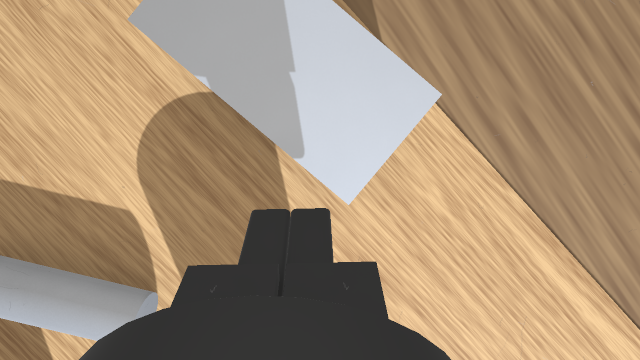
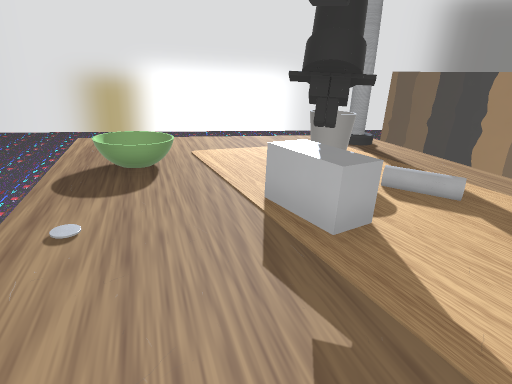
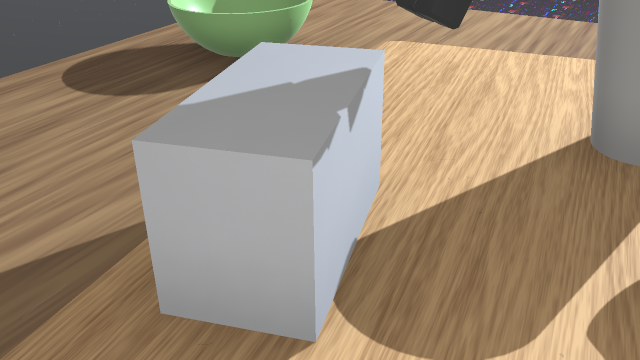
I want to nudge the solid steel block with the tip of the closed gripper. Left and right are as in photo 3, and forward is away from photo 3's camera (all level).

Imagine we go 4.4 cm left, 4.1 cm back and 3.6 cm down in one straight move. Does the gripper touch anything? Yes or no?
Yes
